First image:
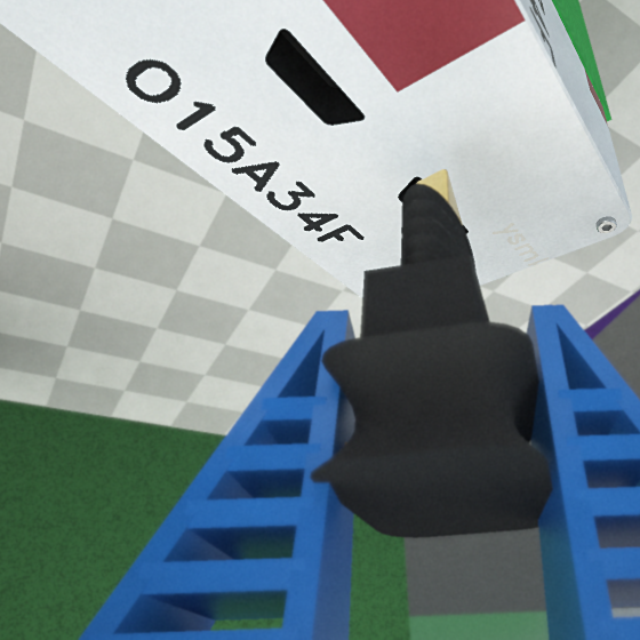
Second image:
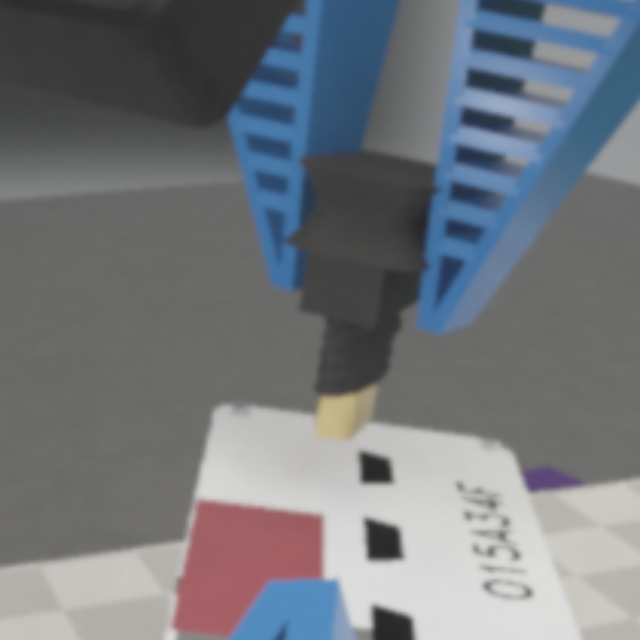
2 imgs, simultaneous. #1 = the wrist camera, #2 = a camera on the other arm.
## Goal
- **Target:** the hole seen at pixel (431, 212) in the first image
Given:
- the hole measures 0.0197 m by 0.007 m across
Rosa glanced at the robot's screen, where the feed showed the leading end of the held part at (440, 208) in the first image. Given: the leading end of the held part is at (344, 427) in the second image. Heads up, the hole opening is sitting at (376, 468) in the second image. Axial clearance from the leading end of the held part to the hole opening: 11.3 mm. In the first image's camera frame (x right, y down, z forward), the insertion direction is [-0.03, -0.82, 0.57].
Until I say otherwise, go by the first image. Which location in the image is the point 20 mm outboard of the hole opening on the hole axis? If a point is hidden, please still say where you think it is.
(432, 291)

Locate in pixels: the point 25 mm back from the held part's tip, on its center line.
(443, 330)

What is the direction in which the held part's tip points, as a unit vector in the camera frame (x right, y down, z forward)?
[-0.03, -0.83, 0.56]

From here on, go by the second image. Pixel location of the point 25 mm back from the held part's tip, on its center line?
(366, 301)

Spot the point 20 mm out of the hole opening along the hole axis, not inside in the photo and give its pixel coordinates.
(392, 375)

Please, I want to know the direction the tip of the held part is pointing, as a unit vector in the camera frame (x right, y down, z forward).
[-0.21, 0.90, 0.37]

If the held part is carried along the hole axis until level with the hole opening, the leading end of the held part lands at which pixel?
(336, 481)

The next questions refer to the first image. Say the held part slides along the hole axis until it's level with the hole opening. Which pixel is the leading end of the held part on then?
(439, 163)

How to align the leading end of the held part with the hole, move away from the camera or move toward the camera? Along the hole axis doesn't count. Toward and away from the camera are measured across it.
Away

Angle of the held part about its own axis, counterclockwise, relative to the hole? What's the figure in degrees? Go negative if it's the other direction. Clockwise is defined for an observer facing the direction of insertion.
-20

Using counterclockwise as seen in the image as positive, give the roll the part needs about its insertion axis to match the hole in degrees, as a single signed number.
20

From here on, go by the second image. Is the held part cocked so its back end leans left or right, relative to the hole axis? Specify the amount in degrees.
0°

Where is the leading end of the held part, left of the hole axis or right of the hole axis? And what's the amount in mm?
Left, 7.4 mm

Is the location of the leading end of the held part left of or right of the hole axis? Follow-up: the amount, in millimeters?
Left, 7.4 mm

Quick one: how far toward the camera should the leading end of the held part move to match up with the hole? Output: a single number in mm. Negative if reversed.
-10.9
